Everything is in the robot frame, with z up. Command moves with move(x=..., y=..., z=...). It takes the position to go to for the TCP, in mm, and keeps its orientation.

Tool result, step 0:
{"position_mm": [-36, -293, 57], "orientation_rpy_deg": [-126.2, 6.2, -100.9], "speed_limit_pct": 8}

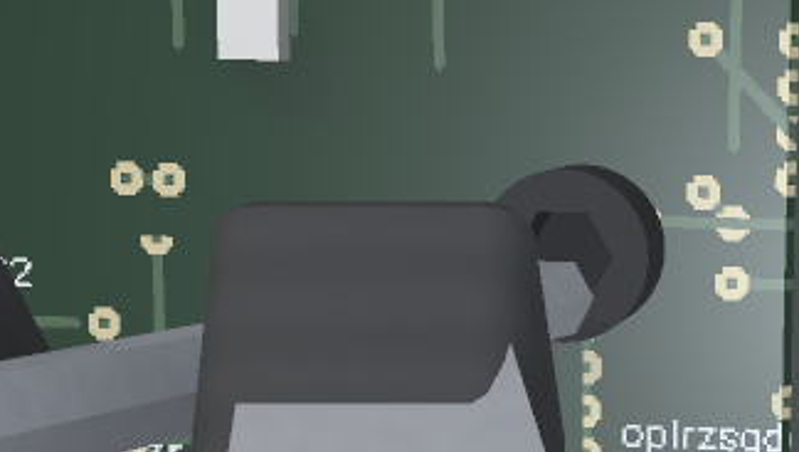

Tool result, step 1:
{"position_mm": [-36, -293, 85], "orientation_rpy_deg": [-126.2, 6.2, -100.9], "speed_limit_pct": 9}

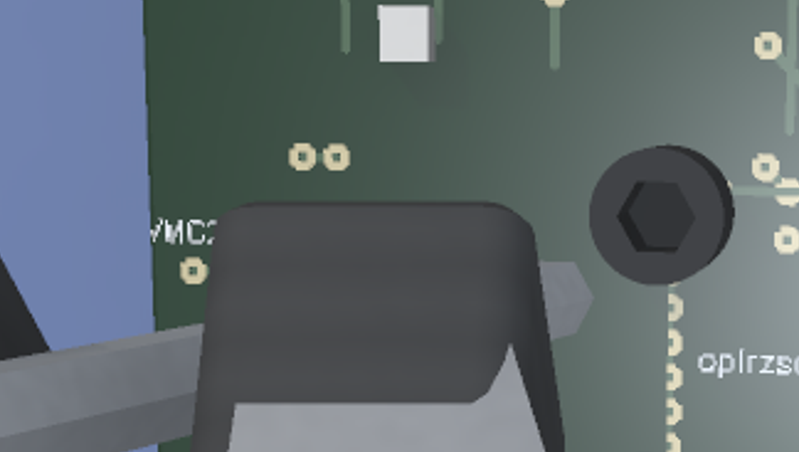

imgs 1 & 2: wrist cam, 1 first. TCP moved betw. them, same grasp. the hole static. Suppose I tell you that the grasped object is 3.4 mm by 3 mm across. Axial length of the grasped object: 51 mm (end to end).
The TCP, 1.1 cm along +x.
move(x=-25, y=-293, z=85)
